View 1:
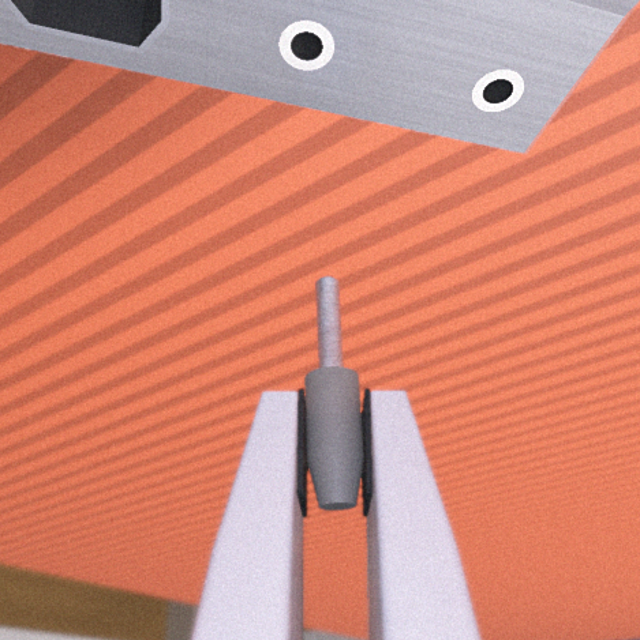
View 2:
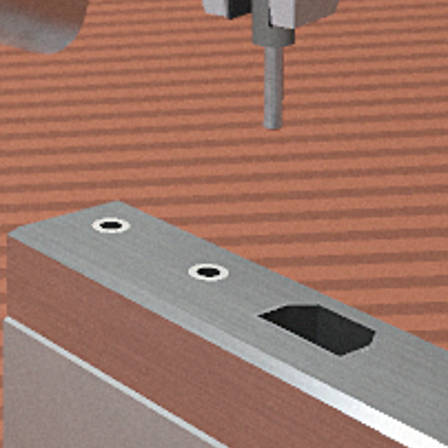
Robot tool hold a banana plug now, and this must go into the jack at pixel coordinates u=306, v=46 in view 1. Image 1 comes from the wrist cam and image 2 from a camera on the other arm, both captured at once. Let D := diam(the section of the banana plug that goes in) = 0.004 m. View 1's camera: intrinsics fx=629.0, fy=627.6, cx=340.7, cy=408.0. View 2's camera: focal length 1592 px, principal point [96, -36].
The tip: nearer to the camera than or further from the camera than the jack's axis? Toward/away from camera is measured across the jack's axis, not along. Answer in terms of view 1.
further
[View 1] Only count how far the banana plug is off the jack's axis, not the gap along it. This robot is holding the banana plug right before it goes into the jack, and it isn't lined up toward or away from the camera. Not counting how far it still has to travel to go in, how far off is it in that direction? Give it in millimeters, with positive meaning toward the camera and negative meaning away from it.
-27 mm
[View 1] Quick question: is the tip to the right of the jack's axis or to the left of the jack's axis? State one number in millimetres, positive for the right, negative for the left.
+3
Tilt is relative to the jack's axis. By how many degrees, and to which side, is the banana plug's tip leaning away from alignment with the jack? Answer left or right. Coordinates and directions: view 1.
2 degrees, left
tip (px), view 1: [327, 280]
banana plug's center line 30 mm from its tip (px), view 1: [335, 450]
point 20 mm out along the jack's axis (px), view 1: [305, 157]
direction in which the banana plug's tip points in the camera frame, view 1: [-0.05, -0.93, 0.36]
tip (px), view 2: [273, 128]
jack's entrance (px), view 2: [208, 272]
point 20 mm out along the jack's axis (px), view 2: [211, 173]
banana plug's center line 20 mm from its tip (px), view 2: [273, 32]
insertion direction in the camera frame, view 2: [-0.01, 0.98, 0.21]
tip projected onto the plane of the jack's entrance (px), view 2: [269, 229]
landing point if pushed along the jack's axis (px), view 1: [326, 178]
